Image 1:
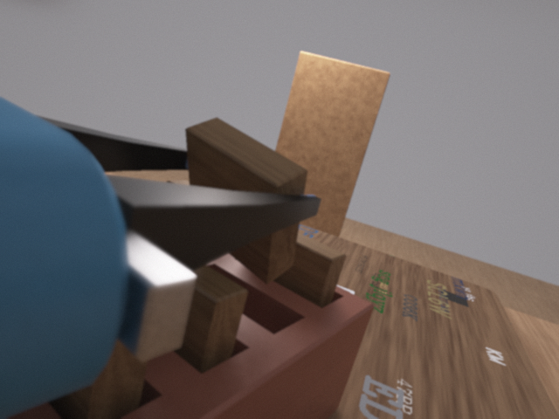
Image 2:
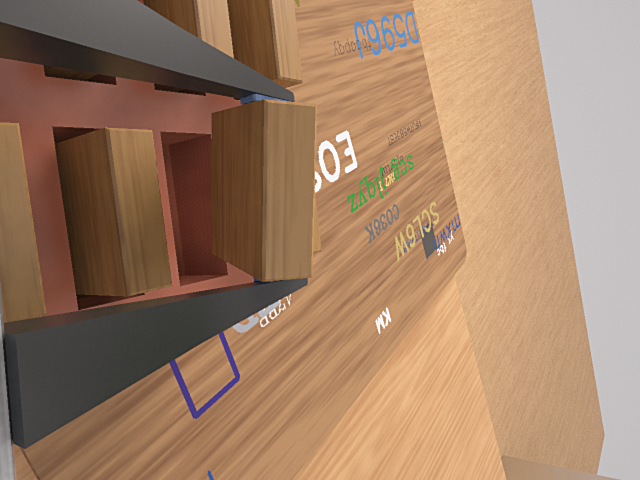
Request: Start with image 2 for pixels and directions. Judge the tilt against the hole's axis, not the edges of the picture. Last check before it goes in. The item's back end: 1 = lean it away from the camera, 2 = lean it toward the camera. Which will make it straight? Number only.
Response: 1
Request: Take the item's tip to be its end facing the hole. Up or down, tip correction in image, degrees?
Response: Down 6°
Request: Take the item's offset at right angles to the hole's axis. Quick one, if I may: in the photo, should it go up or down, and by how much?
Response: Down, 4.9 mm
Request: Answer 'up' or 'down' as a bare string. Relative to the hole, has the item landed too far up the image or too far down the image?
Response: up
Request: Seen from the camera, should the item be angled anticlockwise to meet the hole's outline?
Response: Yes
